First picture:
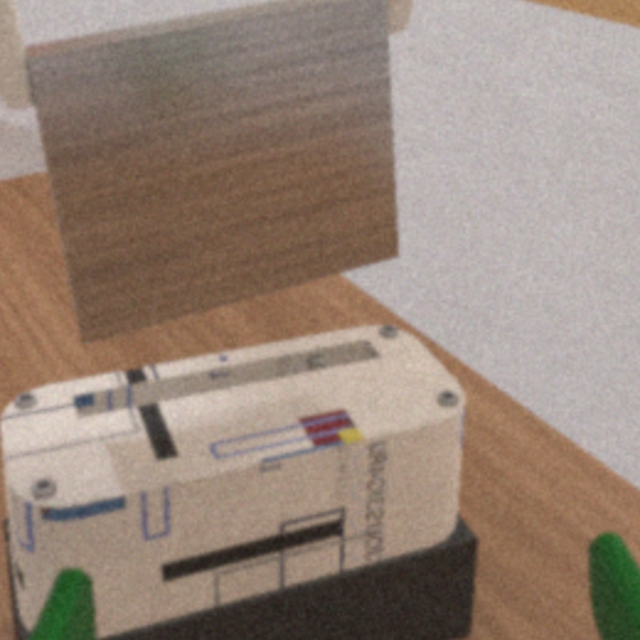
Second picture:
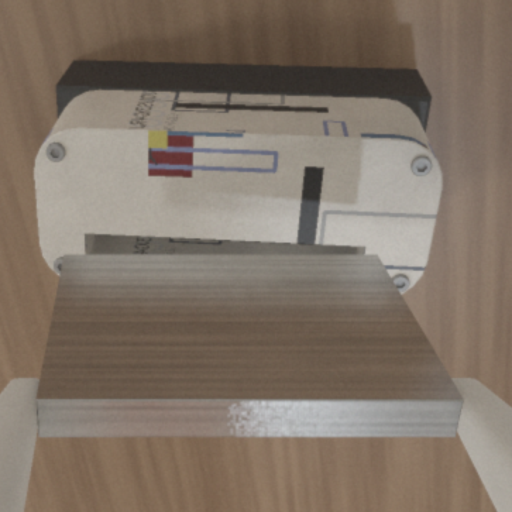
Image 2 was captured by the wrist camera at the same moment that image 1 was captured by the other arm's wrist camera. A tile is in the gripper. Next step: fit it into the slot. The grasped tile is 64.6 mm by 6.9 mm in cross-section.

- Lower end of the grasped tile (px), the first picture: x=243, y=290
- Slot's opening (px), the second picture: x=222, y=255
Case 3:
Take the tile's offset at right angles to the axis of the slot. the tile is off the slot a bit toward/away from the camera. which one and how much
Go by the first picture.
toward, 8.3 mm
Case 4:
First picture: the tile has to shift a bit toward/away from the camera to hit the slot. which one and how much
away, 8.3 mm
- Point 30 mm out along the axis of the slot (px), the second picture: x=216, y=318
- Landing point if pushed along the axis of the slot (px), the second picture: x=224, y=221
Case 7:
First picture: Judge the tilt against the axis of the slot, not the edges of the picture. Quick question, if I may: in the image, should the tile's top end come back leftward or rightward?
It should come back 6° rightward.
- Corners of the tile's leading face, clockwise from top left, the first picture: x=76, y=326, x=385, y=242, x=399, y=257, x=82, y=345
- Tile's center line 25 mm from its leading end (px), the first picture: x=230, y=177
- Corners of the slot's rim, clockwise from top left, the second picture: x=84, y=233, x=366, y=246, x=361, y=278, x=85, y=264
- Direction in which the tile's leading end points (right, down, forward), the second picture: [0.00, -0.51, 0.86]
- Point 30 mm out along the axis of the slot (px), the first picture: x=231, y=246
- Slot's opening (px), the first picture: x=232, y=375
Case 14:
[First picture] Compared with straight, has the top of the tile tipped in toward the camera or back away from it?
It has tipped 5 degrees in toward the camera.
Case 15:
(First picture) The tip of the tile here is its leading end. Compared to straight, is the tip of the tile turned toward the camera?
No
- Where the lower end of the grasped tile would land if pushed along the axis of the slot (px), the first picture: x=244, y=398
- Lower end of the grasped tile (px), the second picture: x=219, y=269
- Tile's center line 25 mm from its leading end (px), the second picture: x=230, y=324
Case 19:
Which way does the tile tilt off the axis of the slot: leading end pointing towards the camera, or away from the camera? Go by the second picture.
Away
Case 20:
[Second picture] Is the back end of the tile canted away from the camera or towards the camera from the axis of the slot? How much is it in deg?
4° towards
